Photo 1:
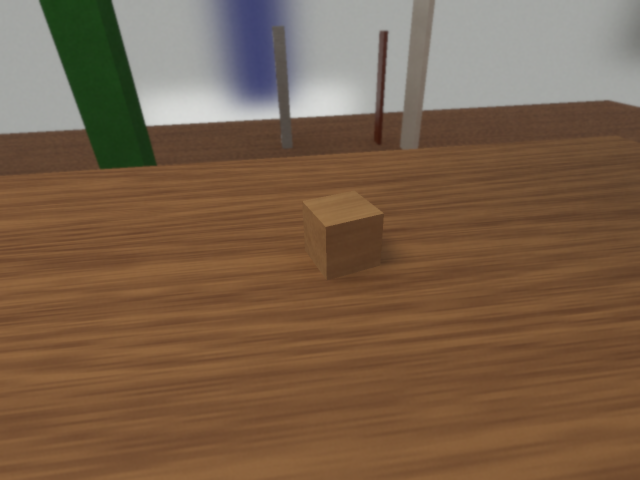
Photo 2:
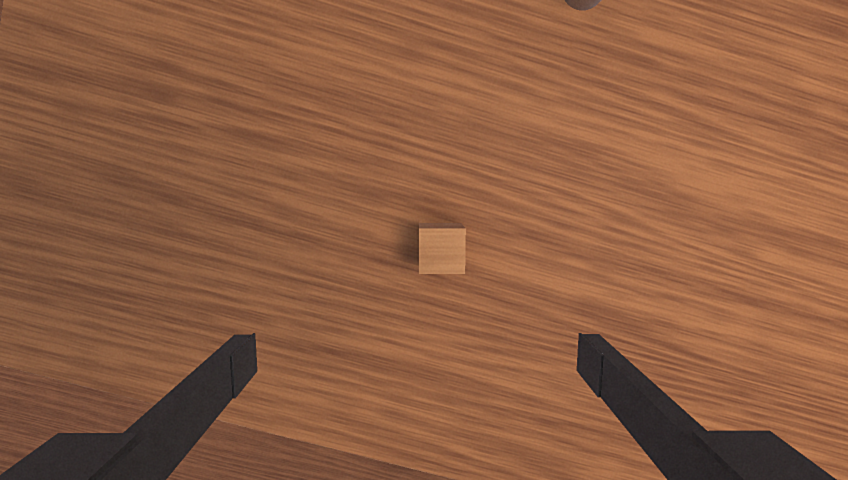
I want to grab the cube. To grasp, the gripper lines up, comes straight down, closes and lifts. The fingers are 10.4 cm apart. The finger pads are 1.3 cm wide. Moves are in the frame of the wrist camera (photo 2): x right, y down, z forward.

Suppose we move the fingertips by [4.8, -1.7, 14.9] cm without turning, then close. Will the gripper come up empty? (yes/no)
yes

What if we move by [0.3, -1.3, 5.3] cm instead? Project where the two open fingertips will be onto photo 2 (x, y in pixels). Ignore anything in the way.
[309, 293] and [543, 293]

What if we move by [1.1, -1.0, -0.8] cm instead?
[283, 326] and [621, 326]

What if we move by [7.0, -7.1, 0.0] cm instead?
[473, 133] and [792, 135]

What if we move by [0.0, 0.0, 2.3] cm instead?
[279, 336] and [556, 336]

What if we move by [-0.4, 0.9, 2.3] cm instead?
[269, 360] and [545, 359]

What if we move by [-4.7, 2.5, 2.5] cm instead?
[157, 402] and [432, 401]

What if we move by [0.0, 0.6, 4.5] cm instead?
[296, 339] and [541, 339]

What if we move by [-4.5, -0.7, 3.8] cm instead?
[180, 312] and [435, 312]
